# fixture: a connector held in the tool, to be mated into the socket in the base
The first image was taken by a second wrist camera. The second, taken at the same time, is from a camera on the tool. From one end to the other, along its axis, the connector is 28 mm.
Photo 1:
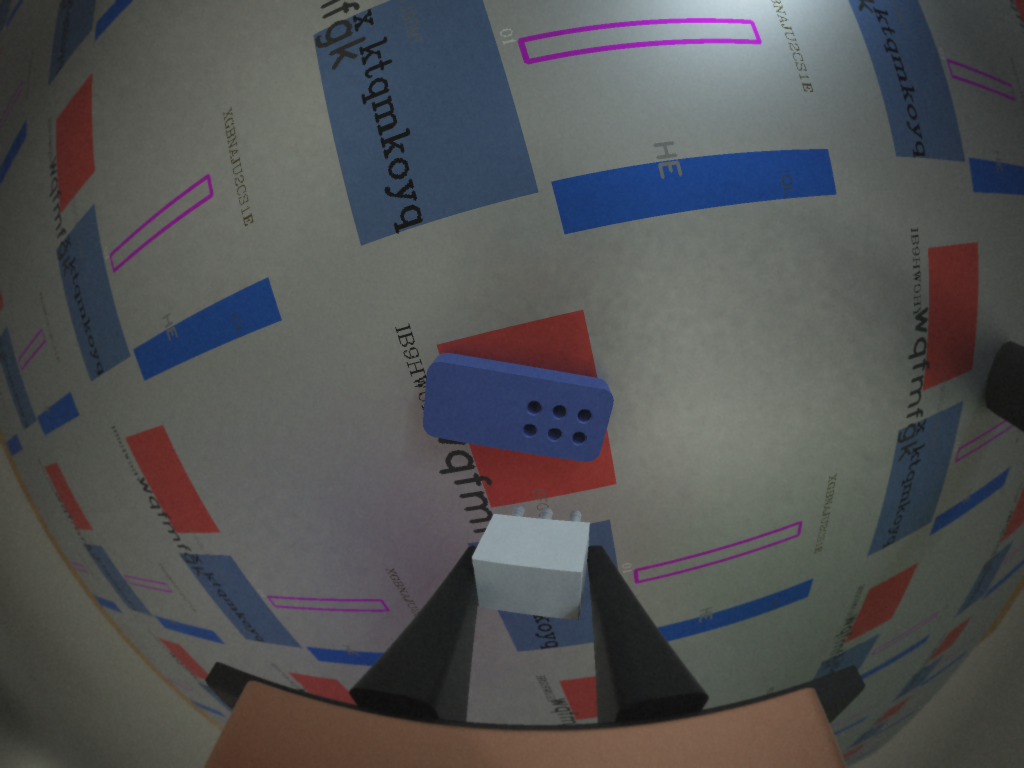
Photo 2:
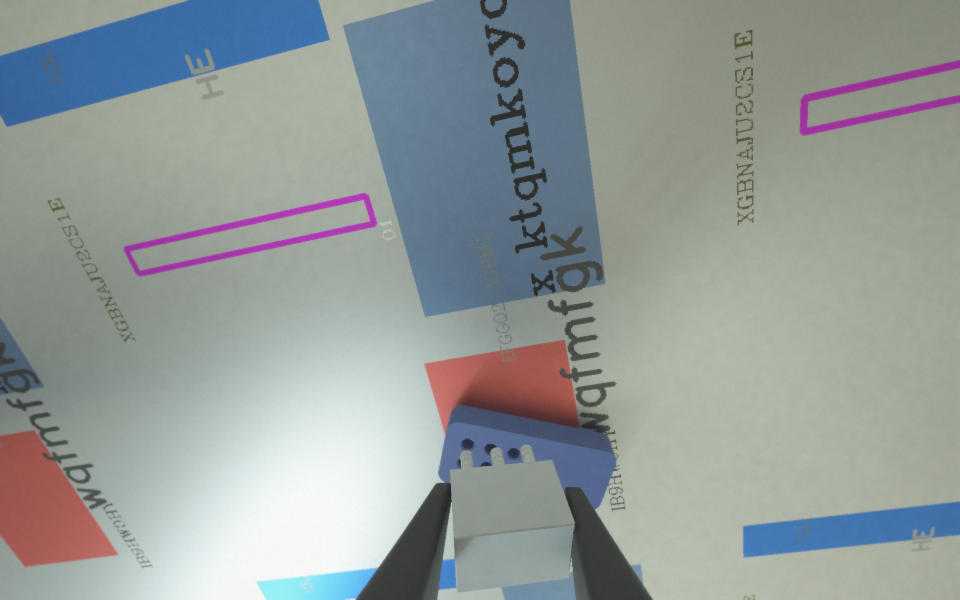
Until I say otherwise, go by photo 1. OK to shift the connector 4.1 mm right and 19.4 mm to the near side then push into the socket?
No. Swing the connector's back end 10 degrees right and 4 degrees to the far side, pivoting on its leading end. Twist it 12 degrees clockwise, as seen from its back end. Then make that move, and guide it straight in.
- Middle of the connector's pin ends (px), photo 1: (547, 524)
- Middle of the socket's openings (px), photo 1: (557, 423)
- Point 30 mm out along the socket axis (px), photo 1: (560, 475)
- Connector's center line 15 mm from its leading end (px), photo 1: (537, 557)
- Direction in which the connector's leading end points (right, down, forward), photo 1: [0.23, -0.29, 0.93]
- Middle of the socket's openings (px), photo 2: (488, 458)
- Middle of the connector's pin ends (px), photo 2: (496, 463)
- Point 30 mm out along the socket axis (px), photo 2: (482, 532)
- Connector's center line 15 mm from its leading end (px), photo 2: (505, 509)
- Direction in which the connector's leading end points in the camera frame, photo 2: [-0.13, -0.39, 0.91]
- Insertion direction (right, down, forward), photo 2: [0.05, -0.34, 0.94]
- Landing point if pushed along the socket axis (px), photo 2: (499, 410)
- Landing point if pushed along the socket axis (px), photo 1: (546, 476)

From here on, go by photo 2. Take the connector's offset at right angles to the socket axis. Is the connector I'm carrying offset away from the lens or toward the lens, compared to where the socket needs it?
It's offset toward the lens.
